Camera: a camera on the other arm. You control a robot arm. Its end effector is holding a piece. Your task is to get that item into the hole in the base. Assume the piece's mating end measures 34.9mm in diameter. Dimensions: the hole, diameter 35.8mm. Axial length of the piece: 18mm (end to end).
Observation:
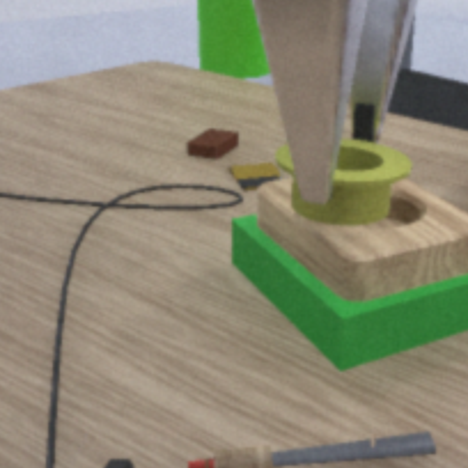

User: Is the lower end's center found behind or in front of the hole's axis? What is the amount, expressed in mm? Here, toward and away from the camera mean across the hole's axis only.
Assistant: 9.2 mm in front
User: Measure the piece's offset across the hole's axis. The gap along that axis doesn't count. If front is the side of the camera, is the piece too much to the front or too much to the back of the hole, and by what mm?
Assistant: Too much to the front, 9.2 mm.
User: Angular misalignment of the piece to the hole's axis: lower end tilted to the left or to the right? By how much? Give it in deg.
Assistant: 1.9 degrees left
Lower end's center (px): (340, 206)
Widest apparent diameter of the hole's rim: 97 px
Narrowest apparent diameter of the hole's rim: 37 px
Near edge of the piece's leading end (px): (338, 225)
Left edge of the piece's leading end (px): (291, 202)
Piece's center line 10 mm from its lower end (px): (342, 179)
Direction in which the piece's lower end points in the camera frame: [-0.09, 0.92, 0.37]
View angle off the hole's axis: 67.4 degrees
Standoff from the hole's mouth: 2.9 mm
